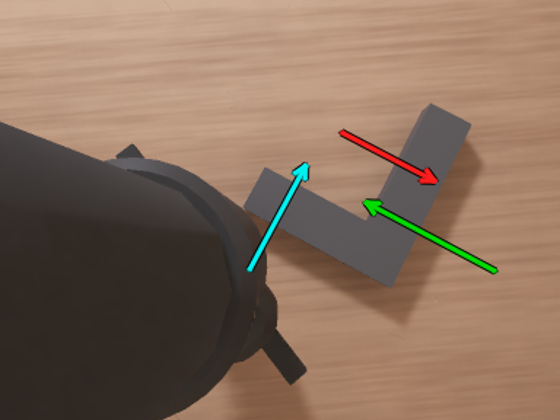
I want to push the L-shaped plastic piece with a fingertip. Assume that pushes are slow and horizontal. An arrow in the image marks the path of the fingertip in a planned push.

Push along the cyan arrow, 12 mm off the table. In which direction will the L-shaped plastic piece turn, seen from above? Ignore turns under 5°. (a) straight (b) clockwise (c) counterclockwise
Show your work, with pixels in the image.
The push goes from (249, 269) to (305, 165).
In the image, it goes mostly up.
The center of mass is at (367, 202).
The push's line passes left of the center of mass.
Pushing up, left of the center of mass, turns it clockwise.
Answer: b
